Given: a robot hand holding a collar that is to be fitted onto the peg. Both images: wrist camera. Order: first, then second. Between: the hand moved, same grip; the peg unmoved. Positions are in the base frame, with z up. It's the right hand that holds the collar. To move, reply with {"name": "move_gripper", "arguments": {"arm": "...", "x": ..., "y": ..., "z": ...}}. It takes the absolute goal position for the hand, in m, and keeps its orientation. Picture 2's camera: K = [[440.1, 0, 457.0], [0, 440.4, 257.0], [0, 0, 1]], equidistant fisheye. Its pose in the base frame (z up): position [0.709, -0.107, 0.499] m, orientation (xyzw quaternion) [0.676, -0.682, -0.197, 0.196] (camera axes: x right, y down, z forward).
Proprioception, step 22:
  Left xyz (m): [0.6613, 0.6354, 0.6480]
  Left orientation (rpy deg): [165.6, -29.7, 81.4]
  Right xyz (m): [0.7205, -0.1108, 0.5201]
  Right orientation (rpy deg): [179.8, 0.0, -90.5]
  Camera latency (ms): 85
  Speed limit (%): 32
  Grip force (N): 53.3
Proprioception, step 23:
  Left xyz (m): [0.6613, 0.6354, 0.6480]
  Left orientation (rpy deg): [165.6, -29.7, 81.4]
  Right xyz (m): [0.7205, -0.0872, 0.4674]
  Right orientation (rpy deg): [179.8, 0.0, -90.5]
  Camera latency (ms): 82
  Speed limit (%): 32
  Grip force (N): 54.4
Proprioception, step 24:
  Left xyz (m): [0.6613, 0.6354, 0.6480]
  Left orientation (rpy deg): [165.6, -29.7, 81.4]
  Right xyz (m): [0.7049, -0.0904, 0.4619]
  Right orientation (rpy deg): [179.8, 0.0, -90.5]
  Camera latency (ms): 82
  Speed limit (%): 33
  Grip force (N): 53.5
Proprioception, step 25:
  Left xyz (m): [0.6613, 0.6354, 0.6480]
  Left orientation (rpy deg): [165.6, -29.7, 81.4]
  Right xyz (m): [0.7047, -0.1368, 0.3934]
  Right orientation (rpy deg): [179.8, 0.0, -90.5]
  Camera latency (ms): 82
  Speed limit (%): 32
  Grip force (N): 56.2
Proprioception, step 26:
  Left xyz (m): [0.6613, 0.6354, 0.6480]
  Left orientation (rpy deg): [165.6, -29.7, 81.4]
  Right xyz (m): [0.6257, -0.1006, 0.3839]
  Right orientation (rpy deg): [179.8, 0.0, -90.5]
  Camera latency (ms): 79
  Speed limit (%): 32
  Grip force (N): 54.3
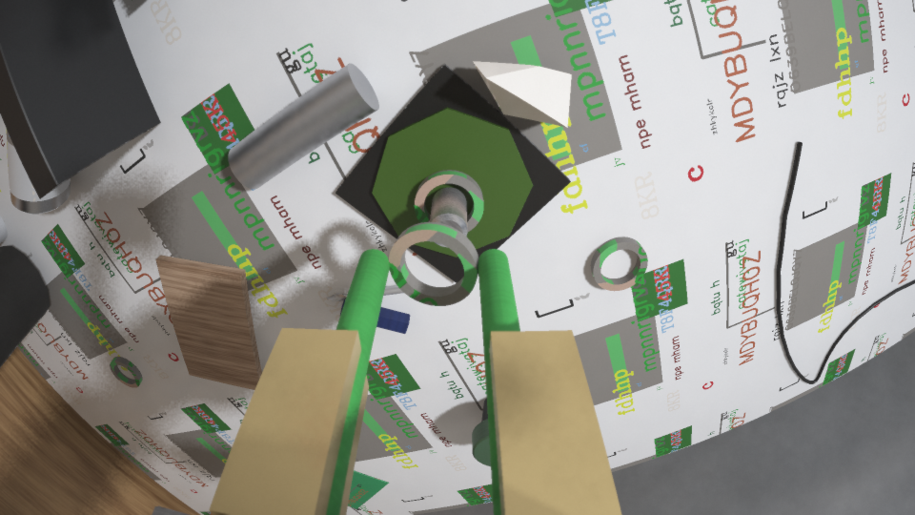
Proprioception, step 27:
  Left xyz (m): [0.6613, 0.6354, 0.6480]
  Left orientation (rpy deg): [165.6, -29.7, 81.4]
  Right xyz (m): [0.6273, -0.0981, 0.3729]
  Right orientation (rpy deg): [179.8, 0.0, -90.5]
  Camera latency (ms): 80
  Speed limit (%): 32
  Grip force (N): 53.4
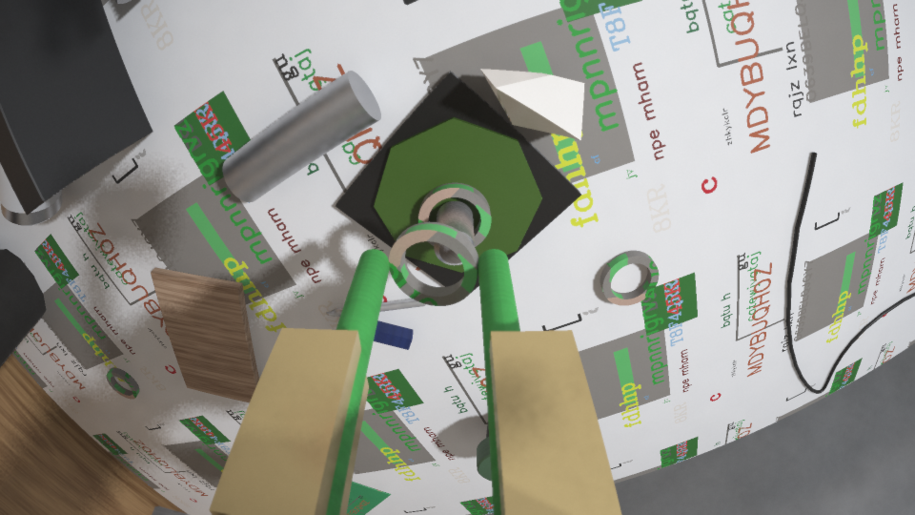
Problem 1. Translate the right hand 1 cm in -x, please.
{"name": "move_gripper", "arguments": {"arm": "right", "x": 0.6173, "y": -0.0981, "z": 0.3729}}
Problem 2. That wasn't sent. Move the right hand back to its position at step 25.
{"name": "move_gripper", "arguments": {"arm": "right", "x": 0.7047, "y": -0.1368, "z": 0.3934}}
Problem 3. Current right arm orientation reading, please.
[179.8, 0.0, -90.5]
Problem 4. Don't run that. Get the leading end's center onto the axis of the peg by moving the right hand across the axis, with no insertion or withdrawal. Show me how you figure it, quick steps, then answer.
Now at [0.6273, -0.0981, 0.3729]
Move by [-0.0034, -0.0064, 0.0000]
x: 0.6273 - 0.0034 = 0.6239
y: -0.0981 - 0.0064 = -0.1045
z: 0.3729 + 0.0000 = 0.3729
Final answer: {"name": "move_gripper", "arguments": {"arm": "right", "x": 0.6239, "y": -0.1045, "z": 0.3729}}
